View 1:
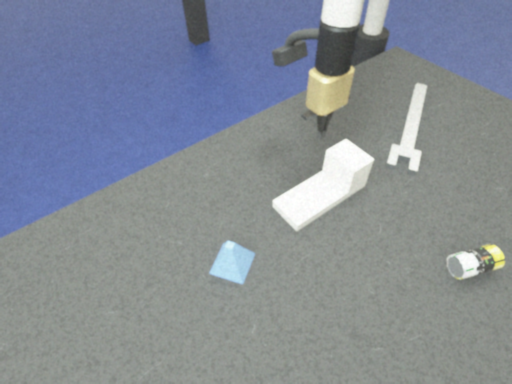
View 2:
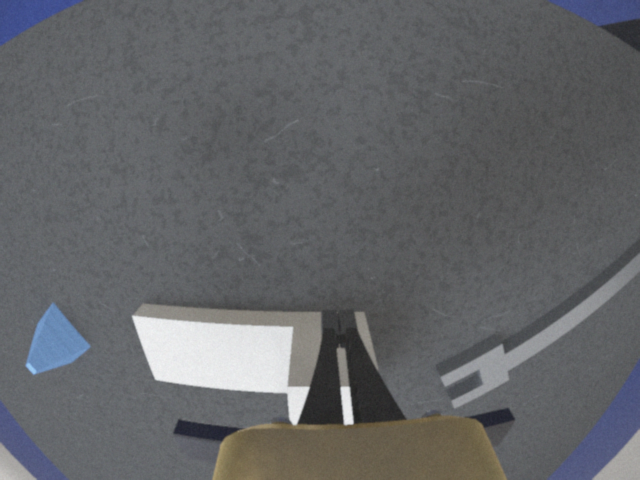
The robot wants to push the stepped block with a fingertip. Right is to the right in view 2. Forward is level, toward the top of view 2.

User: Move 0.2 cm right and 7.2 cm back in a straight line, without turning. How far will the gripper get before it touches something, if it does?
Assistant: About 3.1 cm
